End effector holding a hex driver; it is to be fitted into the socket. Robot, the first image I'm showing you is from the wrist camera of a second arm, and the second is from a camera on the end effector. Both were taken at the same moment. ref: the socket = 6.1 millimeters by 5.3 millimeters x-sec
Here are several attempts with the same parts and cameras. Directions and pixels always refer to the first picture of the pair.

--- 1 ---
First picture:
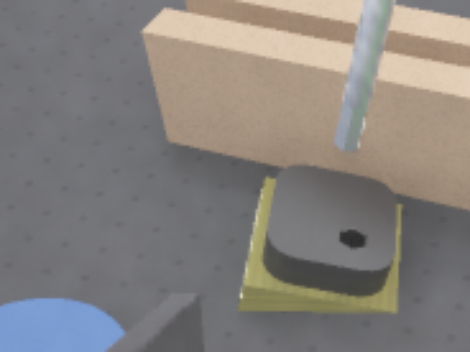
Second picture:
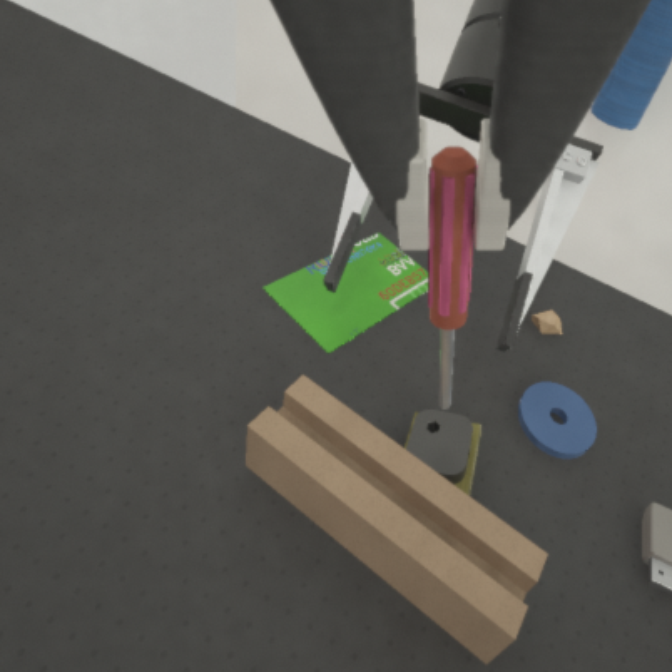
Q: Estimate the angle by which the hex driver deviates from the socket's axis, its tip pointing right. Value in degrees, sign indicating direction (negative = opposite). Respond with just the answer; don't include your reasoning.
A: 0.0
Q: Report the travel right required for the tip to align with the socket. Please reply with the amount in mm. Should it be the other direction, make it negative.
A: 6
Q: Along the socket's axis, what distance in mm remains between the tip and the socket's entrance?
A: 20 mm

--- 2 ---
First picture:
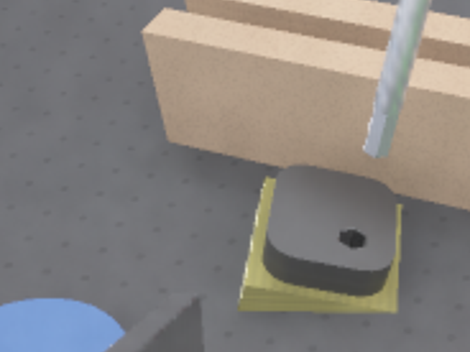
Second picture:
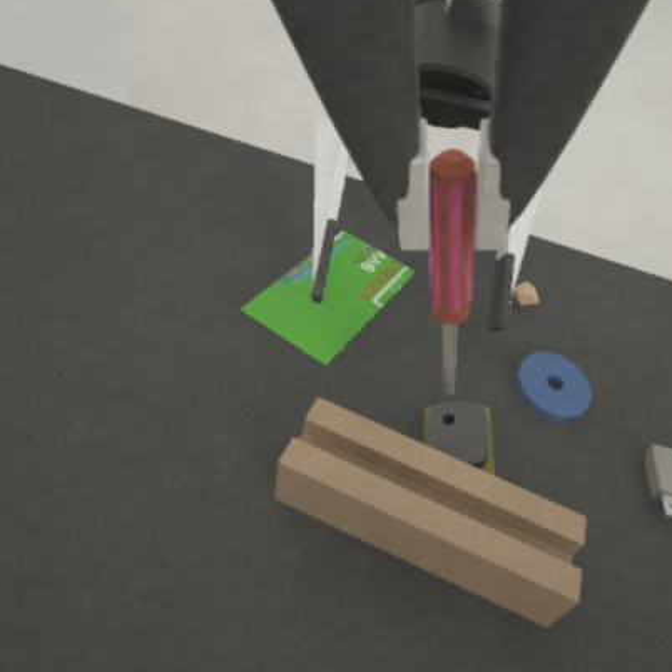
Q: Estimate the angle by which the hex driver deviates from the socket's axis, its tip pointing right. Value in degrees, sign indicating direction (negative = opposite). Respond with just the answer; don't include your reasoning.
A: 0.0
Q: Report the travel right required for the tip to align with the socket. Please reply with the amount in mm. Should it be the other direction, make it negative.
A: 0
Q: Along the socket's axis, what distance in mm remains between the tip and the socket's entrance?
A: 22 mm

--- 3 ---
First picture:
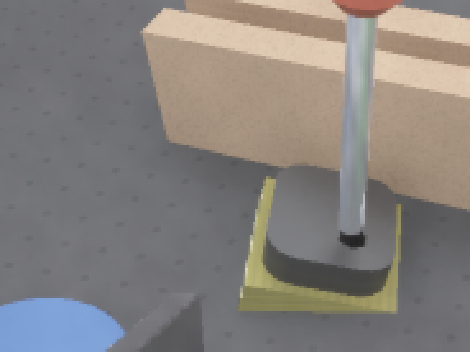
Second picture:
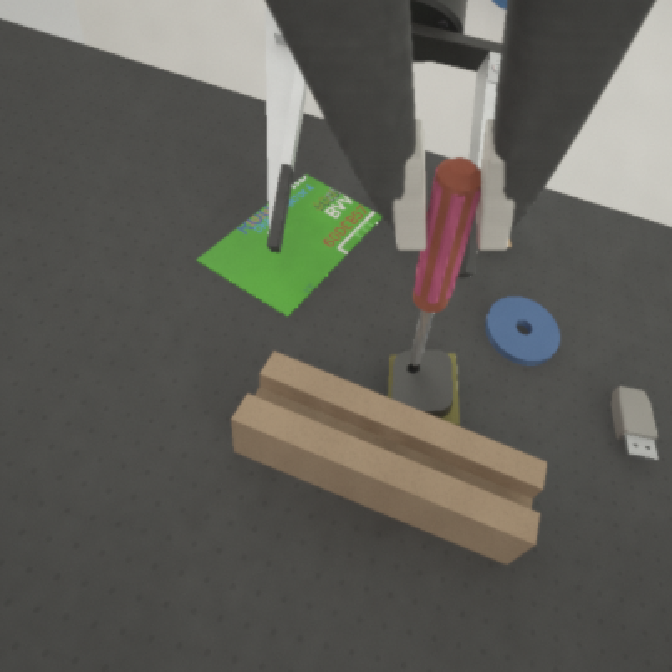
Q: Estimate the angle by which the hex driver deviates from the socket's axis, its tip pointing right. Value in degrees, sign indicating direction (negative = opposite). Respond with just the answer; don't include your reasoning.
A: 8.7
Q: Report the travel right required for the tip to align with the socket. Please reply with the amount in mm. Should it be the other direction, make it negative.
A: 1
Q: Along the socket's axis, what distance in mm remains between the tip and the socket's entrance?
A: 4 mm

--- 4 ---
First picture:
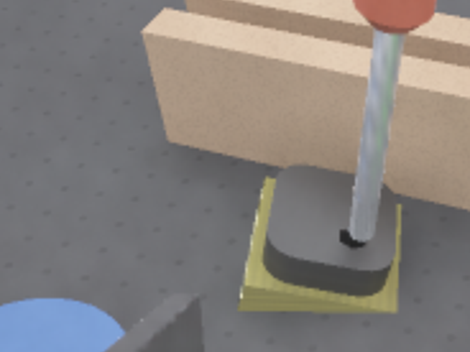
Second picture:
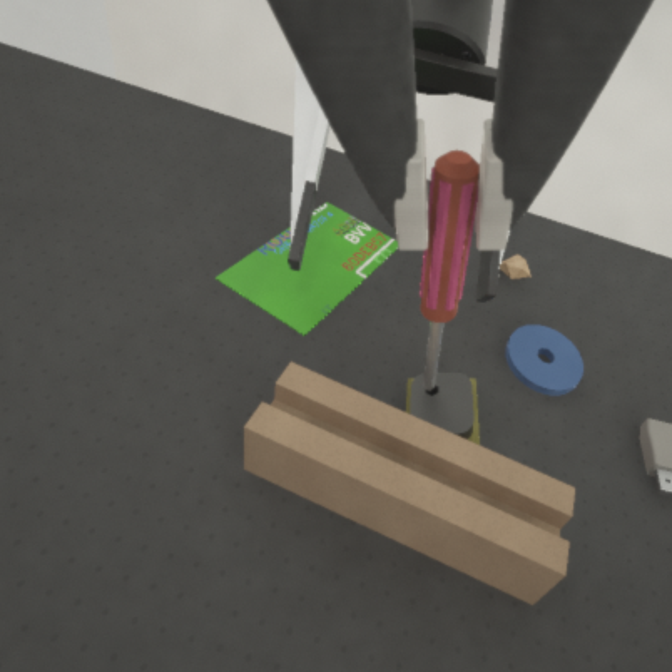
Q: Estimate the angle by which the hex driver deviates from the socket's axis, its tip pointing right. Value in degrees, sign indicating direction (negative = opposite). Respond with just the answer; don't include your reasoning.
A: 5.3
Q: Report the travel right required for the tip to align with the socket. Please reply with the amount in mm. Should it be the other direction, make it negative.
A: -1
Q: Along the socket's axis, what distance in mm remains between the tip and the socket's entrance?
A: 2 mm
